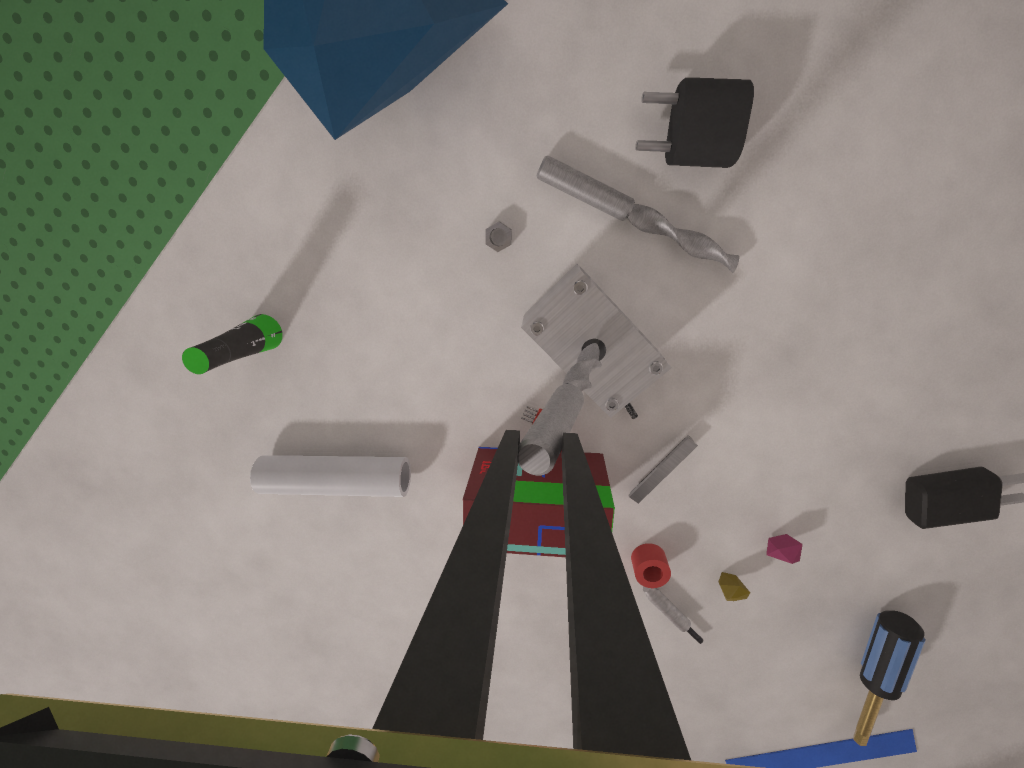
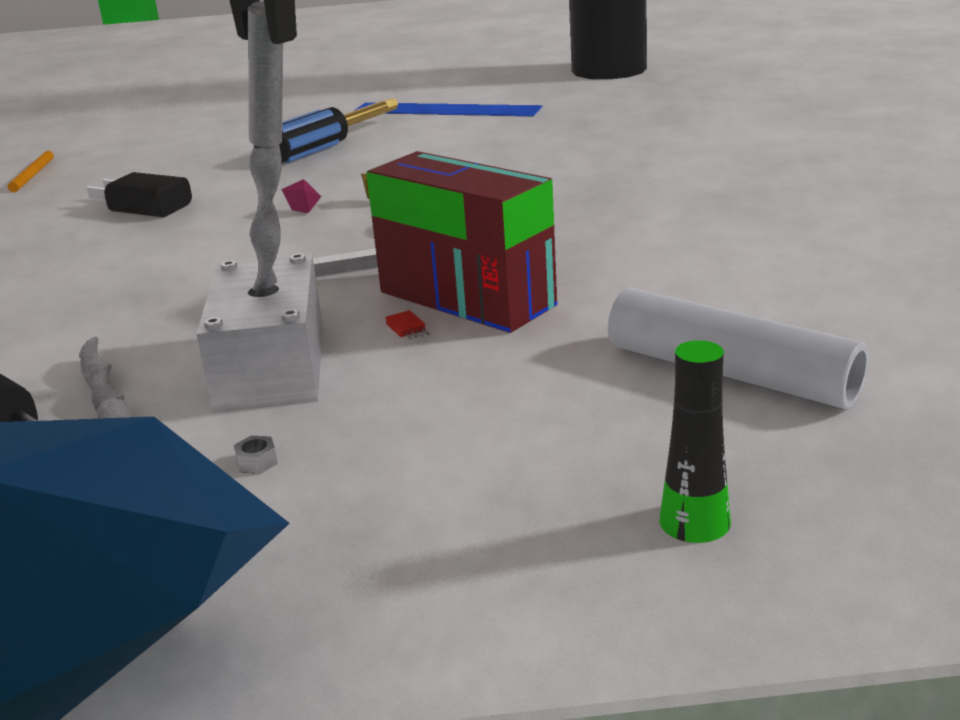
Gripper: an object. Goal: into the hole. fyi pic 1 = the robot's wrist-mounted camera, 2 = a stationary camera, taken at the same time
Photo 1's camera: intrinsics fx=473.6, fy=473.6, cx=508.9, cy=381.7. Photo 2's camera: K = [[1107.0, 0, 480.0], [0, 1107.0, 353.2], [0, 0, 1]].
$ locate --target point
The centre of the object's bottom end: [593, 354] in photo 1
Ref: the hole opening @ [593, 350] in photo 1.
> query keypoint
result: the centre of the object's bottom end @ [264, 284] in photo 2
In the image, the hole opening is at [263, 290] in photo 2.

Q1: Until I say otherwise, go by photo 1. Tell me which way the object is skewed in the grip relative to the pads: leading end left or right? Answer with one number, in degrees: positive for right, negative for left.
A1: 14
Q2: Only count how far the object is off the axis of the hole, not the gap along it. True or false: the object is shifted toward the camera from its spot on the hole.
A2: False
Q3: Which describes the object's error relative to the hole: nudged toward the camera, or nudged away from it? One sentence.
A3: It's nudged away from the camera.
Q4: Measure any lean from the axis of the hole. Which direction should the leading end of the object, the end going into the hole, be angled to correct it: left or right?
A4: left
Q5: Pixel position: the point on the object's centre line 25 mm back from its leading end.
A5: [585, 369]
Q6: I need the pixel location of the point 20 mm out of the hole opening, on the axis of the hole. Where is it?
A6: [597, 362]
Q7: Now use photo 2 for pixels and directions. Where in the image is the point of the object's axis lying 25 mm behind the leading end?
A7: [265, 227]
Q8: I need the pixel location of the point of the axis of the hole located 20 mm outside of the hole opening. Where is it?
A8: [254, 241]
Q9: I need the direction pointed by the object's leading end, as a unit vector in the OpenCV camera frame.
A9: [-0.12, 0.80, 0.58]
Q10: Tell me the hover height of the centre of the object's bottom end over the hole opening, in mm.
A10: 2.0
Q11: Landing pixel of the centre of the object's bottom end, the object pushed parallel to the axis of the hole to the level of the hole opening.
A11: [265, 289]
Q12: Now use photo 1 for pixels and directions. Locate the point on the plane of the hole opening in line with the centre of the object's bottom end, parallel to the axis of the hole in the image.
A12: [593, 353]
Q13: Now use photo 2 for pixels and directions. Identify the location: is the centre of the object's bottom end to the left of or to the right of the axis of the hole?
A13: right
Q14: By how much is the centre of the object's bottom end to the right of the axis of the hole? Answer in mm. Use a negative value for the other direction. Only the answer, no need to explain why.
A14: 1.0
